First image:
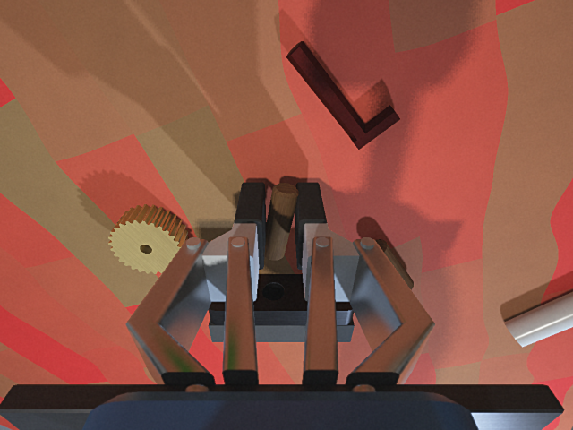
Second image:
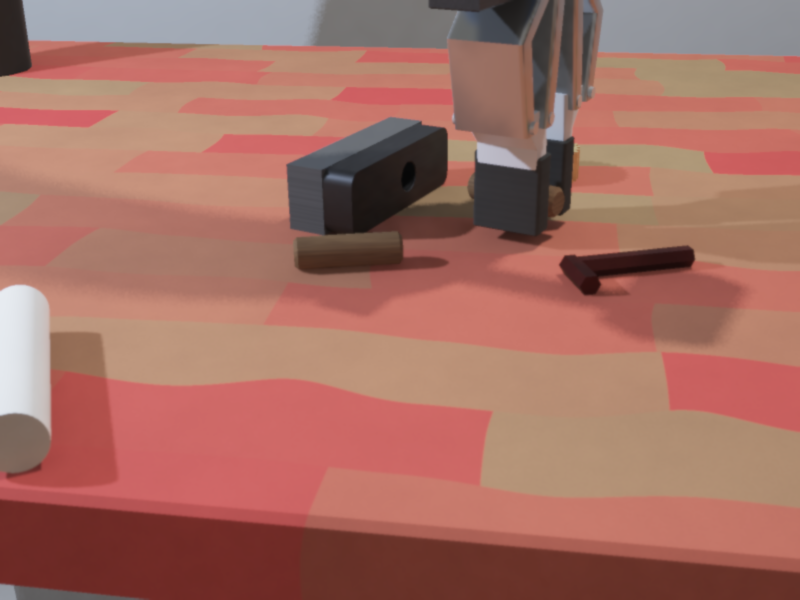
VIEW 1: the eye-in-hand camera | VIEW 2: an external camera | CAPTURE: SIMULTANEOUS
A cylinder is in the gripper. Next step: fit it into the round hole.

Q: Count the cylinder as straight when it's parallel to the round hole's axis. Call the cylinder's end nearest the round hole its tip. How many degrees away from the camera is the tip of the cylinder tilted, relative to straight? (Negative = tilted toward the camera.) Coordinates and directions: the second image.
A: 9.0°

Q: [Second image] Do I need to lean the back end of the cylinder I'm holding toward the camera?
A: No.

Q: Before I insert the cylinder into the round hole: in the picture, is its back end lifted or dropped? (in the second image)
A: Dropped

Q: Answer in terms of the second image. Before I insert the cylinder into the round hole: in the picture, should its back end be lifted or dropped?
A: Lifted

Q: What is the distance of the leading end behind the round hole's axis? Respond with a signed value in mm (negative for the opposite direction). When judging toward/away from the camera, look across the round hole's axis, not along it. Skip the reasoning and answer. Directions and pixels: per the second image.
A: 0
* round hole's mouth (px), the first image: [273, 291]
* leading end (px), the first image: [272, 253]
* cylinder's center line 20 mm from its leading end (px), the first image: [279, 222]
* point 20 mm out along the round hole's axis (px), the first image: [273, 265]
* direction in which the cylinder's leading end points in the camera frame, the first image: [-0.17, 0.80, 0.58]
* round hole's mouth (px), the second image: [408, 176]
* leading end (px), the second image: [473, 183]
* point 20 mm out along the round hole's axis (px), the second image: [452, 183]
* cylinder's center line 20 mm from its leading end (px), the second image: [516, 193]
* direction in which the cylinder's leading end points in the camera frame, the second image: [-0.78, -0.25, 0.57]
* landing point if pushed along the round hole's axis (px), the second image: [408, 173]
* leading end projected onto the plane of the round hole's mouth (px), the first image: [273, 292]
